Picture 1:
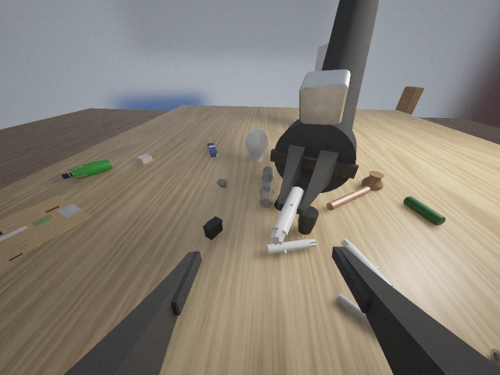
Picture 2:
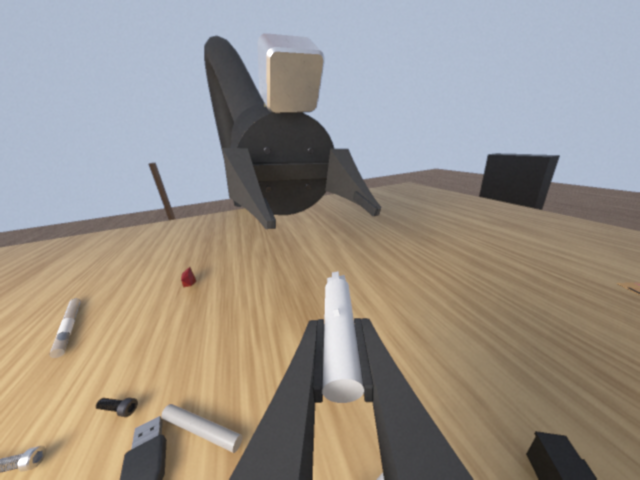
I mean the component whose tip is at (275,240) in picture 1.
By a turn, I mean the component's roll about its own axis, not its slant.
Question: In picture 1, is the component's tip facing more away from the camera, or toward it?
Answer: toward
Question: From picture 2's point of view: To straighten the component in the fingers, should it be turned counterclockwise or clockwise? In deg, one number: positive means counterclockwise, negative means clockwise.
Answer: -8
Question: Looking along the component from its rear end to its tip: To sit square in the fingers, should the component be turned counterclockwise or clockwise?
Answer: clockwise
